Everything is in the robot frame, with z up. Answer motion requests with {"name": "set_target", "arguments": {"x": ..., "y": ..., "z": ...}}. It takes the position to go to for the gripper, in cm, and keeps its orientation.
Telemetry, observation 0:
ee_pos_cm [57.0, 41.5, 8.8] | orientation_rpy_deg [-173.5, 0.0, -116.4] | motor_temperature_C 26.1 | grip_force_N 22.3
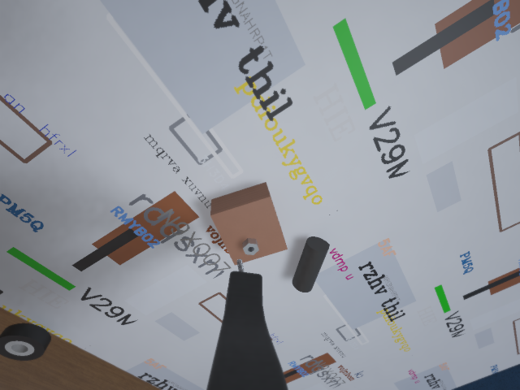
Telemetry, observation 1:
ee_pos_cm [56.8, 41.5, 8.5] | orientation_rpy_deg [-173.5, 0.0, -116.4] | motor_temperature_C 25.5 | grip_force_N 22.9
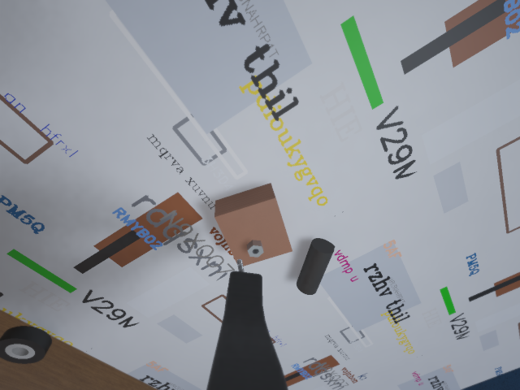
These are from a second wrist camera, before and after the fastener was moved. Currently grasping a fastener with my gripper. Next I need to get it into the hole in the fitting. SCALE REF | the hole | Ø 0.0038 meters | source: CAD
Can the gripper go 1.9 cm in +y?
{"name": "set_target", "arguments": {"x": 56.8, "y": 43.4, "z": 8.5}}
